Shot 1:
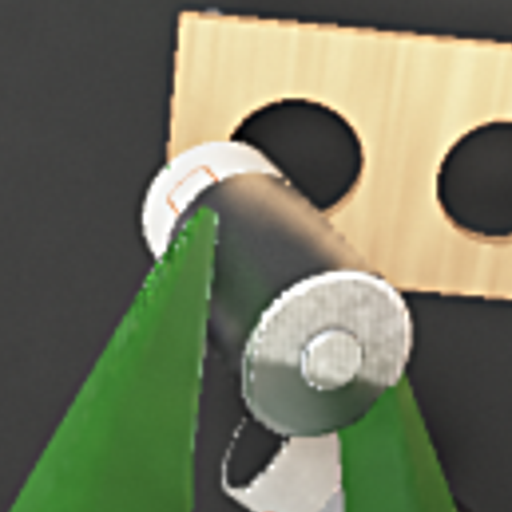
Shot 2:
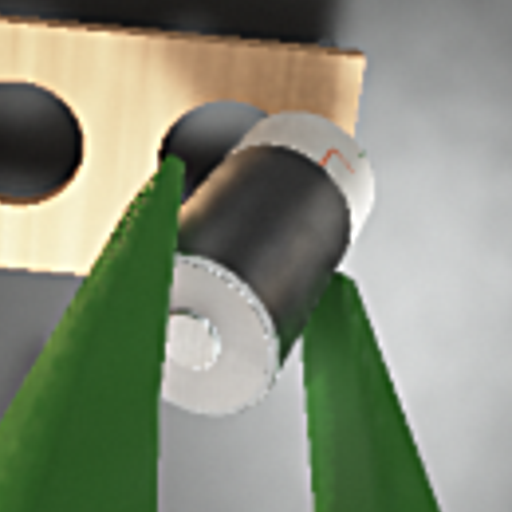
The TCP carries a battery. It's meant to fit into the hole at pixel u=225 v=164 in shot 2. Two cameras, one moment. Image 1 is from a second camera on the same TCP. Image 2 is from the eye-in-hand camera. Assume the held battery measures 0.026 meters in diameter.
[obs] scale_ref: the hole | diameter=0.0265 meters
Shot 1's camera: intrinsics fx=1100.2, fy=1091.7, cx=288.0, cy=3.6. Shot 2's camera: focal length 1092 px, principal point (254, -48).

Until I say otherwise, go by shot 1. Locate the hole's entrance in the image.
(294, 163)
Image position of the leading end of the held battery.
(213, 208)
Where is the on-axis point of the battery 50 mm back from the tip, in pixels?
(330, 356)
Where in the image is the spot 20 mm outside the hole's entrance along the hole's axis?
(296, 212)
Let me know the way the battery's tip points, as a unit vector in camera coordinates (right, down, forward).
[-0.38, -0.25, 0.89]
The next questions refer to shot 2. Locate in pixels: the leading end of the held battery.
(305, 176)
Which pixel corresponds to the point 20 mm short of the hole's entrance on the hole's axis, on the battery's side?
(224, 217)
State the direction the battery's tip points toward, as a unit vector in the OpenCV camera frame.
[0.36, -0.27, 0.89]
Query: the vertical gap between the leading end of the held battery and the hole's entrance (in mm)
11.7 mm
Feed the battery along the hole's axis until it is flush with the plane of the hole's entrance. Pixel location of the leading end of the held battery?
(302, 147)
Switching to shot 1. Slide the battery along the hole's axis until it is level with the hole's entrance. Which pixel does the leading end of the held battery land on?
(216, 180)
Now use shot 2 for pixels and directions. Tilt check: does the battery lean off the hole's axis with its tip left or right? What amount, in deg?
right, 21.9 degrees
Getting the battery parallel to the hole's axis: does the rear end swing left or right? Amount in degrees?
right, 21.9 degrees
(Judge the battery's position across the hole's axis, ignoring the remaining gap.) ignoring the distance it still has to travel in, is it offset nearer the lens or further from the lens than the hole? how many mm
nearer the lens, 2.7 mm
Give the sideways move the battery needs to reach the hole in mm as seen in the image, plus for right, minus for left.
-14.8 mm
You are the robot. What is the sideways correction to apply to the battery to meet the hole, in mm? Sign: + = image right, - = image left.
-14.8 mm
